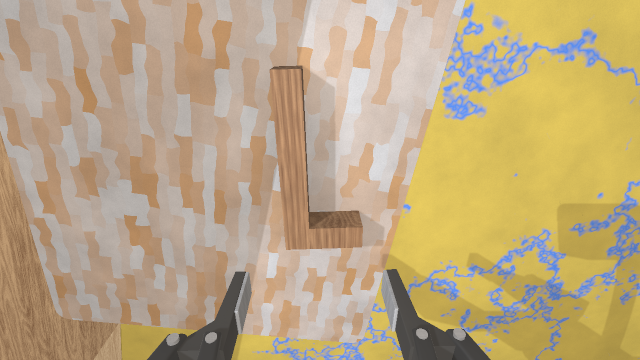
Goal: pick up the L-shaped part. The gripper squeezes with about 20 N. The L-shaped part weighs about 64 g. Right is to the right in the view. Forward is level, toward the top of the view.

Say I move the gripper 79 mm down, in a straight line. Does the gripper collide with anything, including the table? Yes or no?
No

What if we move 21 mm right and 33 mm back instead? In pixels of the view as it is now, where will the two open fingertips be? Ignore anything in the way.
(293, 325) and (413, 323)

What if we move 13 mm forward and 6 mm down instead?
(250, 255) and (381, 253)

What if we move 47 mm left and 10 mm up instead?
(152, 298) and (293, 296)
